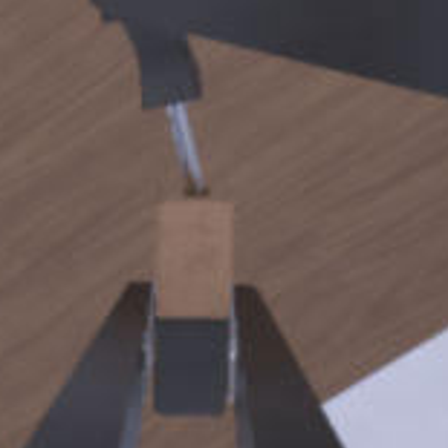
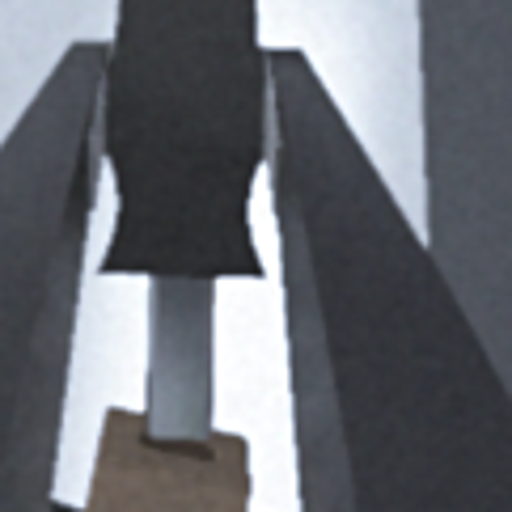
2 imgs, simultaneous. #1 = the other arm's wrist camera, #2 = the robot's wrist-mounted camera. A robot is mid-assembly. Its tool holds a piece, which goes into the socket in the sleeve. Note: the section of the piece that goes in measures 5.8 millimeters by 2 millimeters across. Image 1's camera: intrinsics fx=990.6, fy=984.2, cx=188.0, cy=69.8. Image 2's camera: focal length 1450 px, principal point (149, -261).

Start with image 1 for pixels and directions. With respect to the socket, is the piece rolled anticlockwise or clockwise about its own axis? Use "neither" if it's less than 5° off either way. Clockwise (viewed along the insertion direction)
neither

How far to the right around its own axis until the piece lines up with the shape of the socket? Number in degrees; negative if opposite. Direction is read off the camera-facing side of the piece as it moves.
1

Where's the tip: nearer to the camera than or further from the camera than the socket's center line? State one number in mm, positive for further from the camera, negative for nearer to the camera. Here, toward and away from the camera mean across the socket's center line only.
0

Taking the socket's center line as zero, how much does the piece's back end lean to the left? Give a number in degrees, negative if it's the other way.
14

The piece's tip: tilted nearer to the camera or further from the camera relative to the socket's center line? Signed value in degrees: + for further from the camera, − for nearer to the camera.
11

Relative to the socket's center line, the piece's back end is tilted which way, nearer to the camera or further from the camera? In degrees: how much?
nearer, 11°
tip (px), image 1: (194, 185)
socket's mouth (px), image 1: (195, 191)
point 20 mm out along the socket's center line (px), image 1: (199, 27)
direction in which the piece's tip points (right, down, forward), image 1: [0.21, 0.94, 0.26]
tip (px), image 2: (178, 435)
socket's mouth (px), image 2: (177, 443)
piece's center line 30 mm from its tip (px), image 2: (186, 58)
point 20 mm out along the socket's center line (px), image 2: (228, 208)
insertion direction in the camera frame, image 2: [-0.20, 0.98, 0.05]
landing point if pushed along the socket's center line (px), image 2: (177, 443)
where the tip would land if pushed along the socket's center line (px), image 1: (194, 191)

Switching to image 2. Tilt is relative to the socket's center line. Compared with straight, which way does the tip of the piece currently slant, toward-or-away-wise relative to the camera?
Toward the camera

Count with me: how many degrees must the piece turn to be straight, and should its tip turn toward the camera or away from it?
13 degrees, away from the camera.
